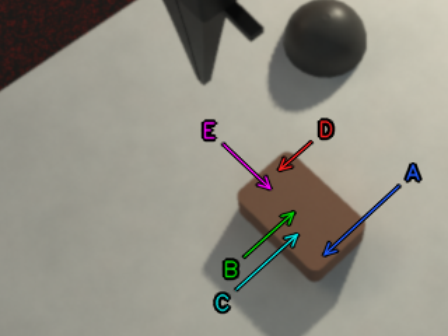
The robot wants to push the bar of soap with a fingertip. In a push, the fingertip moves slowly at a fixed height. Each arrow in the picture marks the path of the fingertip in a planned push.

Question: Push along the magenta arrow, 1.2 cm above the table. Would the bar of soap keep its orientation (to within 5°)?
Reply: Yes.
